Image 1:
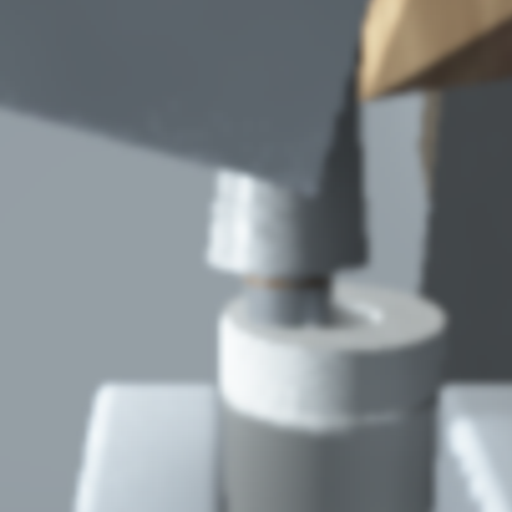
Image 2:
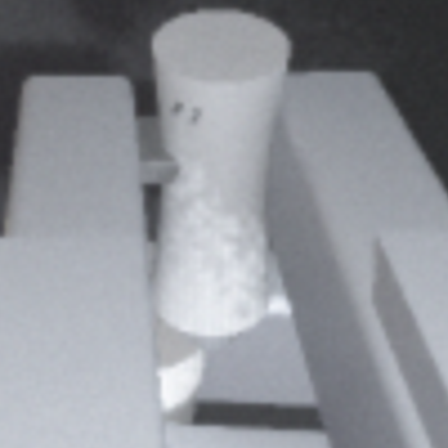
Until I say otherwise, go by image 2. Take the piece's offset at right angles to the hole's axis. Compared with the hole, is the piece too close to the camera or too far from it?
Too close
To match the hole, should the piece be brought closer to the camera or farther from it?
Farther
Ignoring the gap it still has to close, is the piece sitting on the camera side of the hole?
Yes
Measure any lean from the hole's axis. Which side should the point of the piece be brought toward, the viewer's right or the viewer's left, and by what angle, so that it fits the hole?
The viewer's left, 7°
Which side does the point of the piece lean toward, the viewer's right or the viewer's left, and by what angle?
The viewer's right, 7°
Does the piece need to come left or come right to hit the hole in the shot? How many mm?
Left, 9.3 mm
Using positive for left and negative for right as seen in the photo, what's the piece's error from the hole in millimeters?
-9.3 mm
